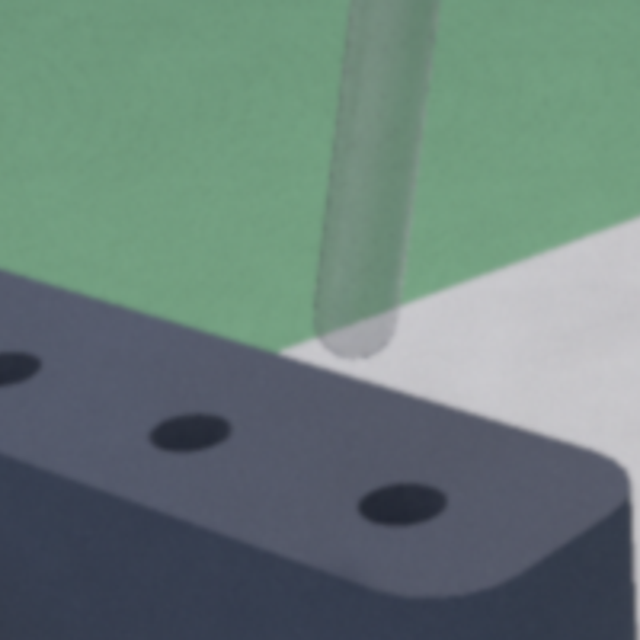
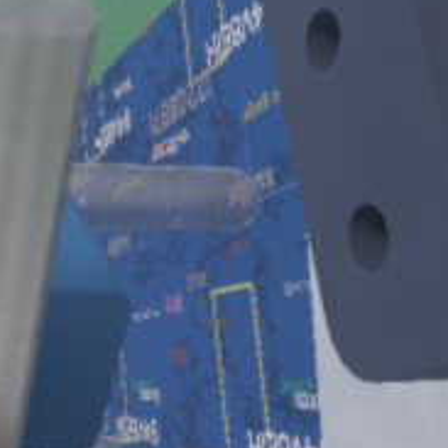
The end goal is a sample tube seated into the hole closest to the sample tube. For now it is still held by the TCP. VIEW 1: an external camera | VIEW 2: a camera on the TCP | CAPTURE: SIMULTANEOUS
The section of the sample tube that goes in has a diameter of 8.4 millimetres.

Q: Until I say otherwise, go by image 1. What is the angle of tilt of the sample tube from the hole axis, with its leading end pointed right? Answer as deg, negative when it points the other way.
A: -12
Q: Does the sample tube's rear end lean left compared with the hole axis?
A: No
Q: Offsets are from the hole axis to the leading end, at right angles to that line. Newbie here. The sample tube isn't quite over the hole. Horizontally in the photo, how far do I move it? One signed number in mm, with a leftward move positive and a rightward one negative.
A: -4 mm
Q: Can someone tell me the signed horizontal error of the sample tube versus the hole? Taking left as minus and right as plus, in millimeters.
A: -4 mm
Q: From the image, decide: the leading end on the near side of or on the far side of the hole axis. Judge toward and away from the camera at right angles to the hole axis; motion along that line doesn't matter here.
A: Far side
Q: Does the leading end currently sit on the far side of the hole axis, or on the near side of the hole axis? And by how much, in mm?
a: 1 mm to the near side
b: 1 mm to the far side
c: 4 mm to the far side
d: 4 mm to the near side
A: c
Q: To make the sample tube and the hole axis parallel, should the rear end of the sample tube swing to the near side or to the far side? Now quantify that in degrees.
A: Near side, 8 degrees
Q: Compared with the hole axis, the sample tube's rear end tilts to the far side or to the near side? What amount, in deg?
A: Far side, 8 degrees
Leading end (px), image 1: (350, 356)
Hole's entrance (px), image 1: (402, 504)
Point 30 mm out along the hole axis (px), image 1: (380, 231)
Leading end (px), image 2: (251, 200)
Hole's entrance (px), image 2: (367, 237)
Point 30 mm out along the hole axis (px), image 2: (150, 241)
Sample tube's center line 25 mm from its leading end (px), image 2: (88, 197)
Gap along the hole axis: 15 mm
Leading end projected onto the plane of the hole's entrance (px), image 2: (359, 198)
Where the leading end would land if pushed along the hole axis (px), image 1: (361, 490)
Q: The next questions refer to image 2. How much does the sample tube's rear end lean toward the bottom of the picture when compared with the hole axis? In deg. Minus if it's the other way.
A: -1
